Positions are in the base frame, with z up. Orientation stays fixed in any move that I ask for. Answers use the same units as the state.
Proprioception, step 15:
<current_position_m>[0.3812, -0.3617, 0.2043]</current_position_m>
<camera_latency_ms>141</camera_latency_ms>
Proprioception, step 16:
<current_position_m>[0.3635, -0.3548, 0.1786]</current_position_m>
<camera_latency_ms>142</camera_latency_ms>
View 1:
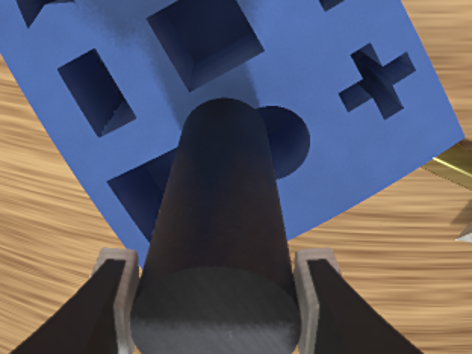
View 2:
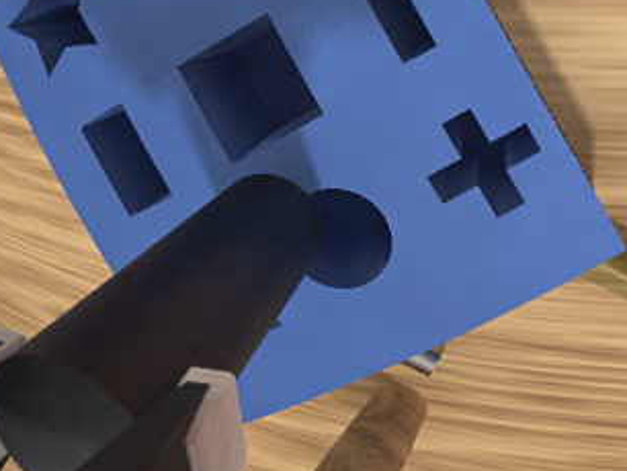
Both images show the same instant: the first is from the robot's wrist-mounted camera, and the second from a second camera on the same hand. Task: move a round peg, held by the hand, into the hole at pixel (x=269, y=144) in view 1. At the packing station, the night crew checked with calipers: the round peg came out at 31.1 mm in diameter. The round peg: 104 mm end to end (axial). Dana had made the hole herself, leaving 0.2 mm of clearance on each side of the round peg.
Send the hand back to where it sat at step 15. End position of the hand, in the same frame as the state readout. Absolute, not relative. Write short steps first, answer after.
Now at [0.3635, -0.3548, 0.1786]
Move by [0.0177, -0.0069, 0.0257]
x: 0.3635 + 0.0177 = 0.3812
y: -0.3548 - 0.0069 = -0.3617
z: 0.1786 + 0.0257 = 0.2043
Final answer: [0.3812, -0.3617, 0.2043]
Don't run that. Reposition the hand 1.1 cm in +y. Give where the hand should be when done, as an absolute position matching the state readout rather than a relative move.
[0.3635, -0.3438, 0.1786]
